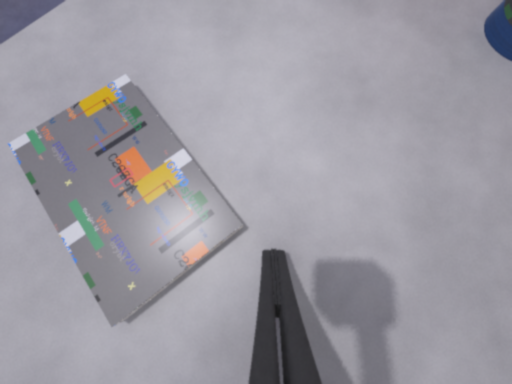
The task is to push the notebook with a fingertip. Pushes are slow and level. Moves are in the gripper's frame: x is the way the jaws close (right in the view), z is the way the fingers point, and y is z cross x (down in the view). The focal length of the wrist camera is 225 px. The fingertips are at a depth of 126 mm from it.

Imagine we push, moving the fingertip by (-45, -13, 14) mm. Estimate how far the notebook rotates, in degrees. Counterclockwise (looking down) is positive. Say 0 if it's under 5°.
0

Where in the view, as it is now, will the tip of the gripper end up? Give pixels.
(195, 219)

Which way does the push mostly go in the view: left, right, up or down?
left
